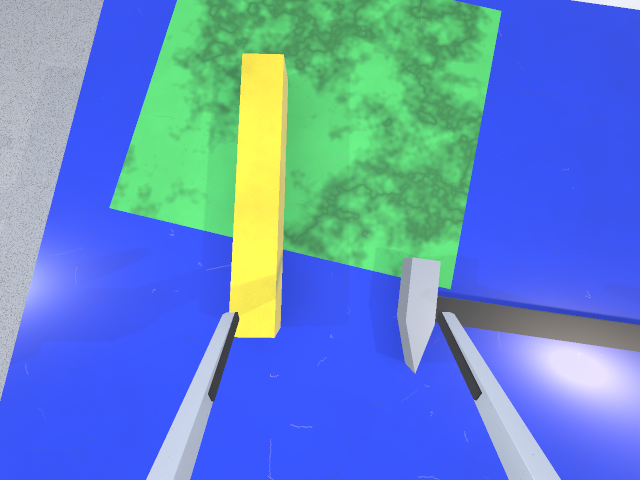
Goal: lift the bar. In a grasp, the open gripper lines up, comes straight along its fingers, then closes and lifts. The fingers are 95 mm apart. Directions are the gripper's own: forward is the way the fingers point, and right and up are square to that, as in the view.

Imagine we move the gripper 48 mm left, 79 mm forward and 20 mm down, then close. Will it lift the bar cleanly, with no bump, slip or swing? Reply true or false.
true

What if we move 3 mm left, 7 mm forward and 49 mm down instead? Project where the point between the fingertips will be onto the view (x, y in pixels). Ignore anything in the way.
(328, 359)

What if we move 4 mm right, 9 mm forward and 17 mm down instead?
(343, 323)

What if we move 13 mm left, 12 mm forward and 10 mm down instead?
(311, 310)

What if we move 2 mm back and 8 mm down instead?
(337, 330)

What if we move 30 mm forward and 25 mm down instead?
(333, 302)

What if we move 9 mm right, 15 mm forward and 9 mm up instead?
(355, 278)

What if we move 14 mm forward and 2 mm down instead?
(336, 295)
